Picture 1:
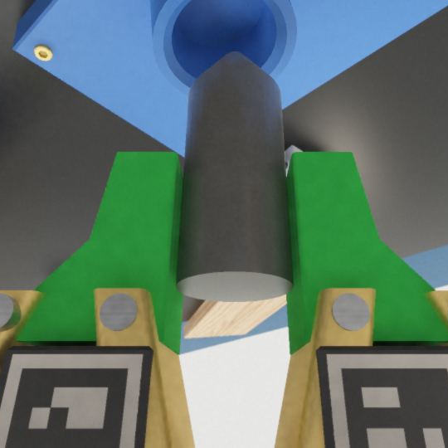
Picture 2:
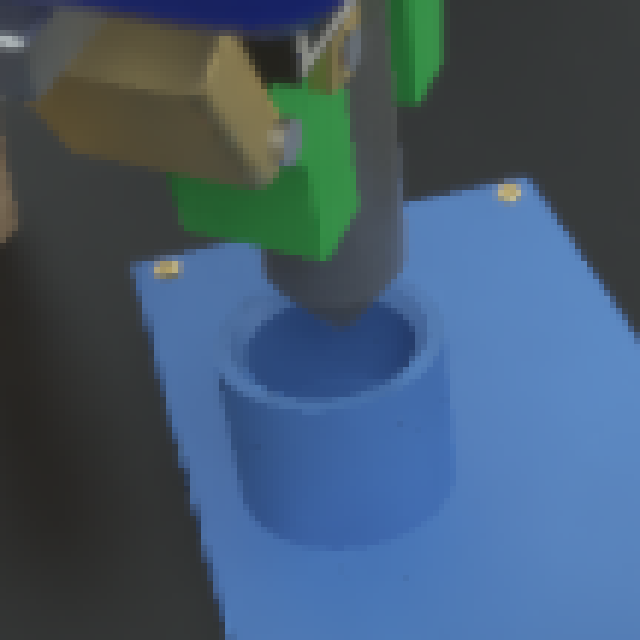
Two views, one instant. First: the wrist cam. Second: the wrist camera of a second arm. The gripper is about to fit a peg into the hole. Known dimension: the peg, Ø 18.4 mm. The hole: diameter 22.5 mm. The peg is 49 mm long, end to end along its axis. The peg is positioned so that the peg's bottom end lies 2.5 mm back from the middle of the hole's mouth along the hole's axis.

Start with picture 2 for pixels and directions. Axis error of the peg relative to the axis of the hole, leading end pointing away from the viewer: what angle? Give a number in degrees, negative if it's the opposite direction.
9.5
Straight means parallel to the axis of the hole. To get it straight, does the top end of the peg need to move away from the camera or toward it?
Away
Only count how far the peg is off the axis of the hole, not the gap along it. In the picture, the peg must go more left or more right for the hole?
More left
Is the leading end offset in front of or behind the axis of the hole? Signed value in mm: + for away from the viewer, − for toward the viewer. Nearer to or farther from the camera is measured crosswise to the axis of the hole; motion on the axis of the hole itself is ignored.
0.6
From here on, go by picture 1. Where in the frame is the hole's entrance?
[226, 46]
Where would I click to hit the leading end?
[234, 60]
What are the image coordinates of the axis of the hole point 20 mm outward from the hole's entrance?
[240, 115]
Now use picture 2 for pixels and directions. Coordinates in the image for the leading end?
[341, 315]
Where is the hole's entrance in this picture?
[328, 335]
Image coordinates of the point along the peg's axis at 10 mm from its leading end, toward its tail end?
[334, 260]
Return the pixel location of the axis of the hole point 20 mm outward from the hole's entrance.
[310, 206]
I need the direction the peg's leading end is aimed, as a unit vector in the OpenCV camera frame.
[0.03, 0.72, 0.70]
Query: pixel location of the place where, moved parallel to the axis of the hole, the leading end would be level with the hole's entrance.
[343, 331]
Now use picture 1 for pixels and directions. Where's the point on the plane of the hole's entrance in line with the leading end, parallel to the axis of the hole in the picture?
[233, 52]
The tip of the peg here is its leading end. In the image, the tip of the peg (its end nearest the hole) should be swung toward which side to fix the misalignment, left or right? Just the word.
left
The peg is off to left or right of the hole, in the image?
Right
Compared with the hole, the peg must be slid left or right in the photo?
Left
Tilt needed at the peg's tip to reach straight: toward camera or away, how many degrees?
Away, 3.0°
